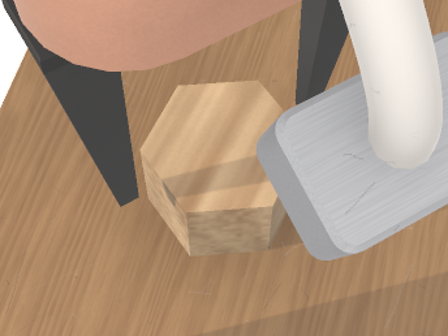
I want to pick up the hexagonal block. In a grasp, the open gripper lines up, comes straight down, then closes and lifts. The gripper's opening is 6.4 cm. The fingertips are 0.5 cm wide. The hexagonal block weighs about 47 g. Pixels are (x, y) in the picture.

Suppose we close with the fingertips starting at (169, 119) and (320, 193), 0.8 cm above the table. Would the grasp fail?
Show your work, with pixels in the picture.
Way in: clear.
The fingers overlap it by 3.0 cm from their tips.
Width at the pads: 4.8 cm
Once gripped, the pads press on it head-on.
Weight: about 47 g
Center of mass: (223, 169), 1.4 cm horizontally from the middle of where it's gripped
The pads can hold that.
Answer: No.
